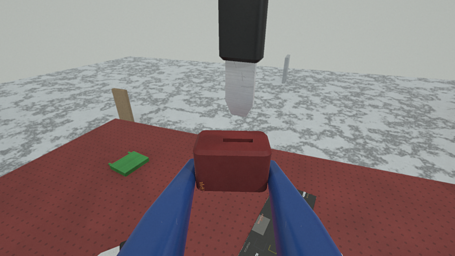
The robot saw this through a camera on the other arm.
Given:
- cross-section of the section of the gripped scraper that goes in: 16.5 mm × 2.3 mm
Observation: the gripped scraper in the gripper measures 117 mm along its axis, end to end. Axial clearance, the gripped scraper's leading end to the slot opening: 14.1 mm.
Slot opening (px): [238, 140]
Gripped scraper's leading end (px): [238, 115]
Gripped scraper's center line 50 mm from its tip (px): [242, 17]
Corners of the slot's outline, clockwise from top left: [223, 138], [252, 138], [253, 142], [222, 141]
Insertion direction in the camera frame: [0.00, 0.87, 0.49]
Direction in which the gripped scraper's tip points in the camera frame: [0.00, 0.87, 0.49]
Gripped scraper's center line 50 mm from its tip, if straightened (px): [242, 17]
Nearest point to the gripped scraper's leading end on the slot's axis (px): [238, 119]
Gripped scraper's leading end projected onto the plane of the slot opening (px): [238, 136]
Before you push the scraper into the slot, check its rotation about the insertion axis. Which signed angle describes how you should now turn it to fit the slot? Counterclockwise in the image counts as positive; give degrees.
+24°
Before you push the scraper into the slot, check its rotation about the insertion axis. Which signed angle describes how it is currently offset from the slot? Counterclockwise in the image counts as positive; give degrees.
-24°
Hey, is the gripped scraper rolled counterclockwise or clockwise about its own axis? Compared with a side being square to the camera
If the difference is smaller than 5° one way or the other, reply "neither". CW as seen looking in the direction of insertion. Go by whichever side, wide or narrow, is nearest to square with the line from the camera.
Clockwise
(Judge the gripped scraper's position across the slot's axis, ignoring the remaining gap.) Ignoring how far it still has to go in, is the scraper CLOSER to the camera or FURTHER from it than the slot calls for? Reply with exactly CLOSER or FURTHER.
FURTHER
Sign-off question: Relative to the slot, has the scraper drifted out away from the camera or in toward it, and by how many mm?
Out away from the camera, 5.0 mm
